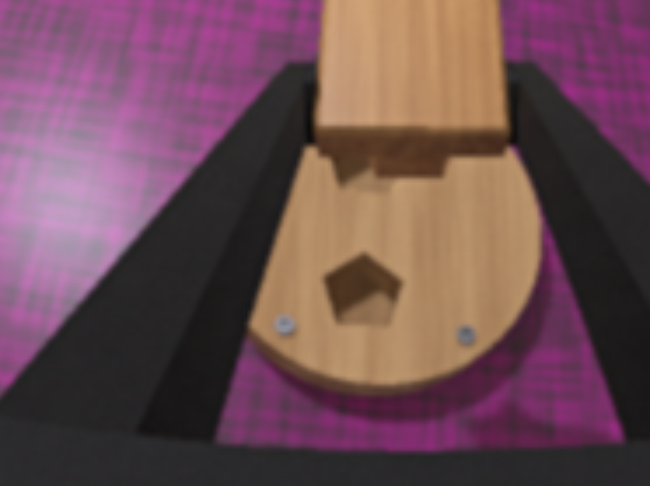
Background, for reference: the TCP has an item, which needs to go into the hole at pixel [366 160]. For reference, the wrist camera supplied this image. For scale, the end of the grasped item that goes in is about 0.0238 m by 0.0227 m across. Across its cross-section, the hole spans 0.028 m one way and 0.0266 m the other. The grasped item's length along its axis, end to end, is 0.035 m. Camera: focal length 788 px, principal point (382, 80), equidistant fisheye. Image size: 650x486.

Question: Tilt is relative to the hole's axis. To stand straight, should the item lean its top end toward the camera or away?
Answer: away

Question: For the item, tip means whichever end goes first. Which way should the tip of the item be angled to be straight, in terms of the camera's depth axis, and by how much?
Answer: Toward the camera, 4°

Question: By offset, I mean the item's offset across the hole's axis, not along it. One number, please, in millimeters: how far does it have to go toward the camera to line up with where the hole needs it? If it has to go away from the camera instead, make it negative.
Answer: -39 mm

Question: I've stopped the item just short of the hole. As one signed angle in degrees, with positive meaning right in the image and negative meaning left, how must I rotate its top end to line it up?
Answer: 8°

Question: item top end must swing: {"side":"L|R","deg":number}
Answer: {"side":"R","deg":8}

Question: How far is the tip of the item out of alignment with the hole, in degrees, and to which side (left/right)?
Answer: 8 degrees, right
